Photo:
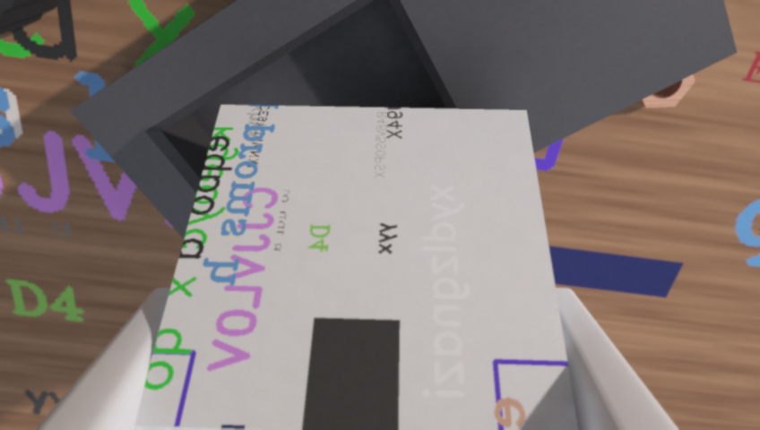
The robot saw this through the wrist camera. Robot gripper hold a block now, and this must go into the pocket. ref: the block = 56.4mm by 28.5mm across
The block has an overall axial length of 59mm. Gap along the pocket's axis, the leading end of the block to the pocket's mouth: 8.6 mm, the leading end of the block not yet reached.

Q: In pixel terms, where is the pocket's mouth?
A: [304, 127]
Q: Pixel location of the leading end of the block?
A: [374, 154]
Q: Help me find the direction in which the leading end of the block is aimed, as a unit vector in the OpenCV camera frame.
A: [0.03, -0.83, 0.56]
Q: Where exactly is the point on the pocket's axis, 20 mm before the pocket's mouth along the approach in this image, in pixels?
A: [291, 165]
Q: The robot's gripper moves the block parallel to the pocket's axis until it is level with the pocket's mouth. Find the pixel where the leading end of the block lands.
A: [374, 139]
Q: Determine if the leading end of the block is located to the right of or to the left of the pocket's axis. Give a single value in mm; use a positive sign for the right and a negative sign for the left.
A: 15.5
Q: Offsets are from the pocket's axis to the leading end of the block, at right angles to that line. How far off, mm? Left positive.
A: -15.5 mm
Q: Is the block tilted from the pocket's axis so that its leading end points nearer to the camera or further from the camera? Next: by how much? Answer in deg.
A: nearer, 26°
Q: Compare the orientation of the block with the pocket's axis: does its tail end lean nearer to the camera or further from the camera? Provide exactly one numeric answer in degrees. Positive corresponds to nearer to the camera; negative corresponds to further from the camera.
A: -26
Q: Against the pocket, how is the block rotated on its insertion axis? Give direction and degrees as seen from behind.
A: Clockwise 30°
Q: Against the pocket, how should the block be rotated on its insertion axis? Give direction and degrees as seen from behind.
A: Anticlockwise 30°
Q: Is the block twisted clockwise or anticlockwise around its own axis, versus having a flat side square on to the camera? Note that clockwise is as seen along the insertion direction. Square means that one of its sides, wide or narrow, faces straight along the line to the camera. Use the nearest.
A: anticlockwise
